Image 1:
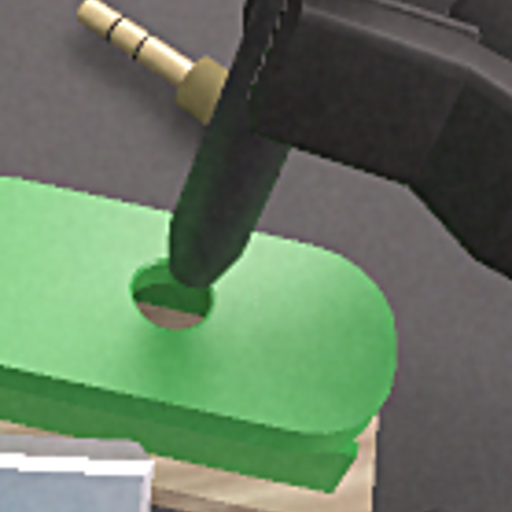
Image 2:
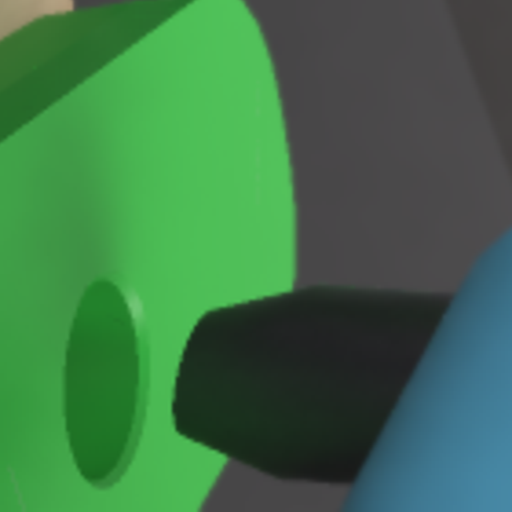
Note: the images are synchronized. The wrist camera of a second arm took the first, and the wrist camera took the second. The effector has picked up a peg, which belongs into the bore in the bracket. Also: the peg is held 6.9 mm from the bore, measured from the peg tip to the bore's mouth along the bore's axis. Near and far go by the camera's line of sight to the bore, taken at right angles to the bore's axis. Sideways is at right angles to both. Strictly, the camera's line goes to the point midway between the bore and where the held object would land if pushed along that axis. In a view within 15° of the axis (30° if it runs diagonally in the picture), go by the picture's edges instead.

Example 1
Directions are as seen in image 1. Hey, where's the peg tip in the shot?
(191, 270)
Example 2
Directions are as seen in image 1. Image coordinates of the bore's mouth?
(172, 293)
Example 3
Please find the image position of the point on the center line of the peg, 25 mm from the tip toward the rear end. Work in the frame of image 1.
(244, 148)
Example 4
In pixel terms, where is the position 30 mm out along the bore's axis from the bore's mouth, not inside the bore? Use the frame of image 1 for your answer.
(212, 174)
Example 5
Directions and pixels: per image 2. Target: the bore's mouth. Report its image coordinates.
(109, 376)
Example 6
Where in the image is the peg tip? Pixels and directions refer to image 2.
(198, 371)
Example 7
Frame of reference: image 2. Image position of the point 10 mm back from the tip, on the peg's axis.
(337, 381)
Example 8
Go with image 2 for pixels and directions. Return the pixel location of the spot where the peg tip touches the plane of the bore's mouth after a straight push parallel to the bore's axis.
(99, 389)
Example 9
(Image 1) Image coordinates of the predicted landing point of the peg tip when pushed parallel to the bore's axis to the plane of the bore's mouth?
(183, 295)
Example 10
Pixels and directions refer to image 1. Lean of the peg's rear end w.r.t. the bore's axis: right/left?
Right
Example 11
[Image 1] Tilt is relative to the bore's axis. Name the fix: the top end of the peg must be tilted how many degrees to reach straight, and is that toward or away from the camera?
13 degrees toward the camera
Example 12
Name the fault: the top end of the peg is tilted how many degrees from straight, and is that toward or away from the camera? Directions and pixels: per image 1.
13 degrees away from the camera
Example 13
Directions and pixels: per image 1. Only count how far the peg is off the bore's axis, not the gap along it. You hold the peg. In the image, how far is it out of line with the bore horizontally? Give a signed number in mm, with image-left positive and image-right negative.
-1.7 mm
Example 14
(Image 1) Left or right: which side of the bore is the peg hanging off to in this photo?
right
